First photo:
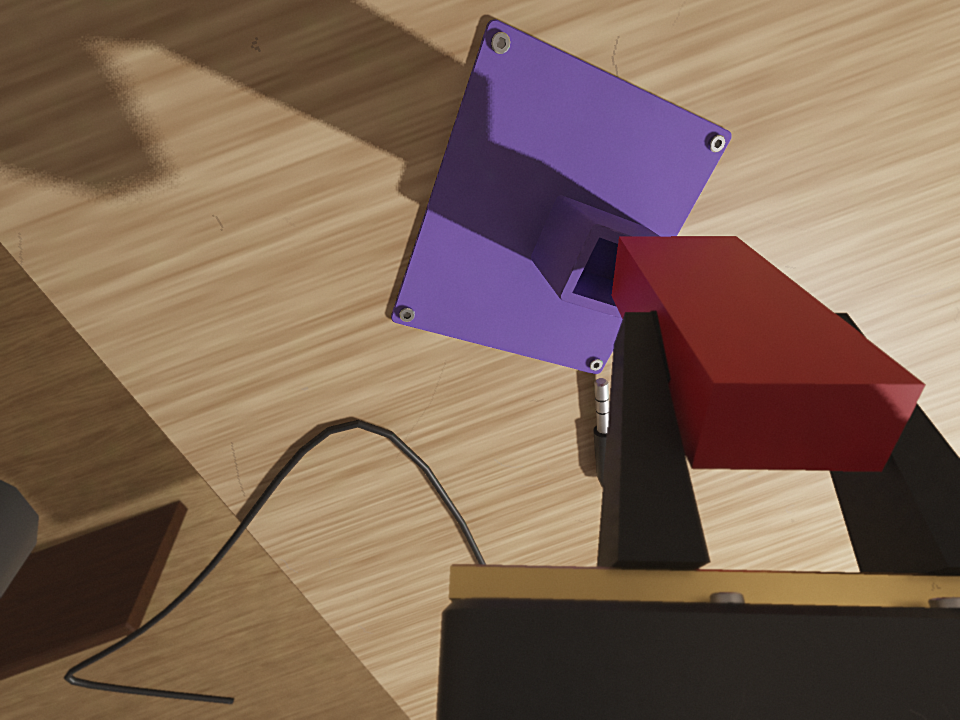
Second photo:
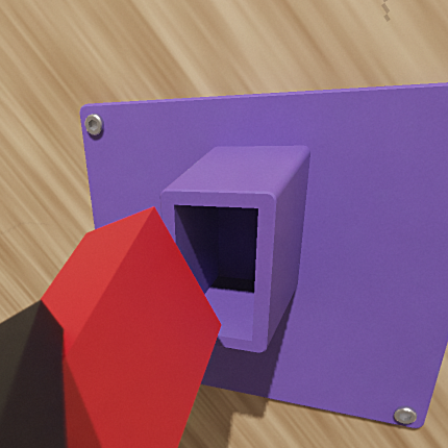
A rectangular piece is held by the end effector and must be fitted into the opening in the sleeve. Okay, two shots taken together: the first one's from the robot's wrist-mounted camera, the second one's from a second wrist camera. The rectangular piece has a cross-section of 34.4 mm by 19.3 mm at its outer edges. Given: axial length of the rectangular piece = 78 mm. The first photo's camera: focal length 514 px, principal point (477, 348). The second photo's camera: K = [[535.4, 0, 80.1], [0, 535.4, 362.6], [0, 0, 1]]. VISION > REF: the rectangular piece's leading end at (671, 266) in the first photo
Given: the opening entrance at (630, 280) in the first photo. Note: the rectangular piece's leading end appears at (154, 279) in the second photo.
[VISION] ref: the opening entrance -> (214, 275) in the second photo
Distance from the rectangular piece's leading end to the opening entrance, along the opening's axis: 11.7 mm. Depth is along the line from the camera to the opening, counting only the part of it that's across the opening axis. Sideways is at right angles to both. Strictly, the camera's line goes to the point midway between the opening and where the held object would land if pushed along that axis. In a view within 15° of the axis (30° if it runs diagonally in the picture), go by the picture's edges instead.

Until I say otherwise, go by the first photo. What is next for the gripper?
Swing the rectangular piece's rear end 7 degrees toward the top of the picture and 9 degrees away from the viewer, pivoting on its tip. Turn it 22 degrees clockwise, as seen from its rear end. Move the rectangular piece 11 mm toward the bottom of the picture. Then slide it straight in.
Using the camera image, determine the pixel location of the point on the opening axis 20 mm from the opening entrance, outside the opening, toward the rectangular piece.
(658, 306)
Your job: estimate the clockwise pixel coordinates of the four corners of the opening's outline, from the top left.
(599, 237), (687, 268), (657, 319), (572, 292)
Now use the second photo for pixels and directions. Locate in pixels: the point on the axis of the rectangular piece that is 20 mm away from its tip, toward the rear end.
(126, 335)
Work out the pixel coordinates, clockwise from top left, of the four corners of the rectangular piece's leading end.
(86, 233), (154, 206), (221, 324), (155, 338)
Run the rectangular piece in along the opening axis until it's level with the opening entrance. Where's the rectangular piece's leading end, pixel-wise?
(173, 259)
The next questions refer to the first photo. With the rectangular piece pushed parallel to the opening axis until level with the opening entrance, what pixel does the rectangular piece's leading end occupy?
(654, 254)
